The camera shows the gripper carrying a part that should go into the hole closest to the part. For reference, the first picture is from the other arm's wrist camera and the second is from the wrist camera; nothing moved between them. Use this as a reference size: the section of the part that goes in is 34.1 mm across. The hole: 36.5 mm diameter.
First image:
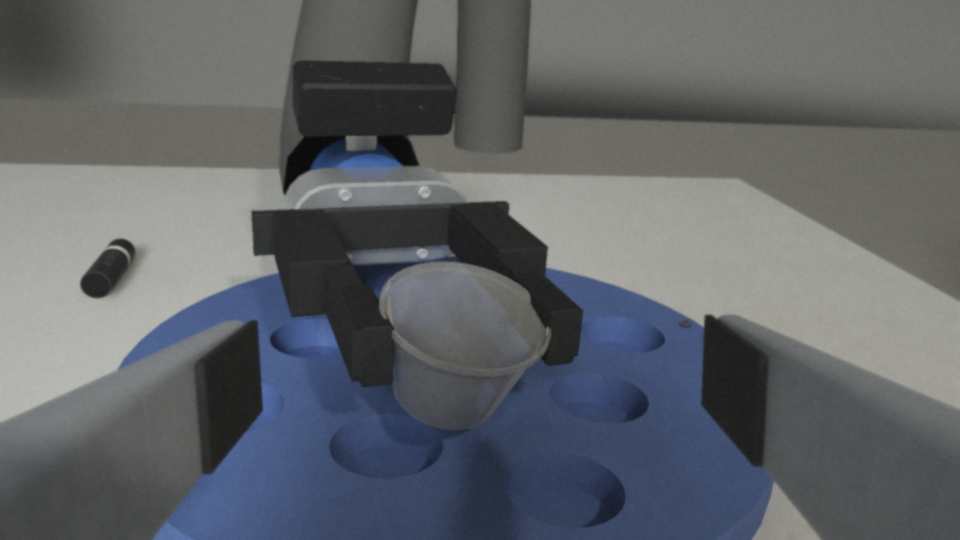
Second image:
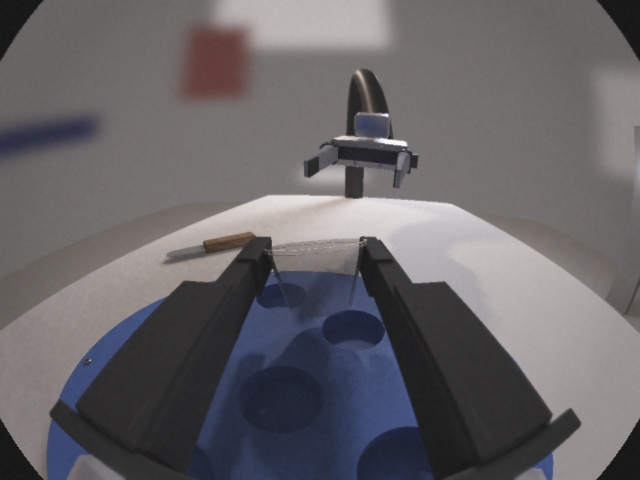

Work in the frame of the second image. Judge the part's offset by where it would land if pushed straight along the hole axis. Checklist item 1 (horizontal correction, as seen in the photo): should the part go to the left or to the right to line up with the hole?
Right

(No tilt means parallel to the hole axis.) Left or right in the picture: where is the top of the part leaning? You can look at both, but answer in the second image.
Left

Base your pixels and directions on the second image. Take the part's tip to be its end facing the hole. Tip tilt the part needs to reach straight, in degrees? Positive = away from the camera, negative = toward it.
+14°

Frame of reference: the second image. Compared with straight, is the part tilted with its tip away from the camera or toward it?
It's tilted with its tip toward the camera.
